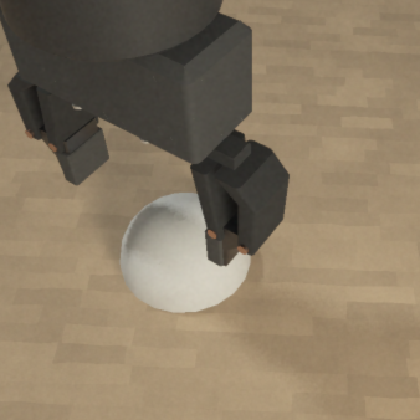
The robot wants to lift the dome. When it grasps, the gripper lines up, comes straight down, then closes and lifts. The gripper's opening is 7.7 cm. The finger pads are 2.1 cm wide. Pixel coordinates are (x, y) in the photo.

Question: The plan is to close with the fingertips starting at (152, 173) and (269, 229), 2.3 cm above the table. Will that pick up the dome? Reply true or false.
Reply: false
